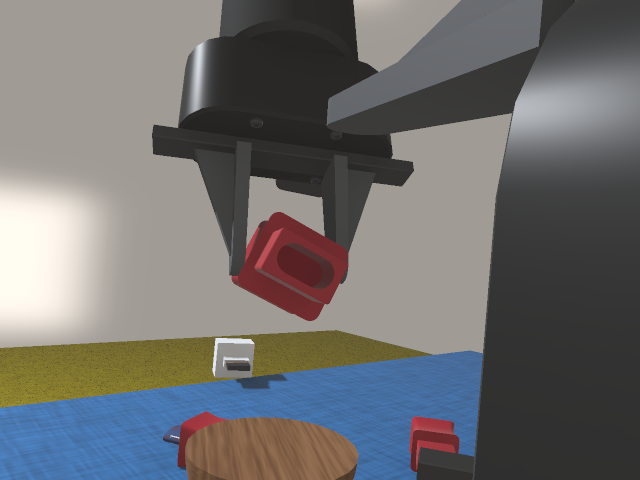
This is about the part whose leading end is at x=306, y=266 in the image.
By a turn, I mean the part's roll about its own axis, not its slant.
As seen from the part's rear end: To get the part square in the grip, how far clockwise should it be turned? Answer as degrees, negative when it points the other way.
24
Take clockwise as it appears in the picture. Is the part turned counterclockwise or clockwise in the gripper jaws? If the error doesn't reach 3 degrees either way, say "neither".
Clockwise
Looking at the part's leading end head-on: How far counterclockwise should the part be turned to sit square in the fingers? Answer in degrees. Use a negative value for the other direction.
24
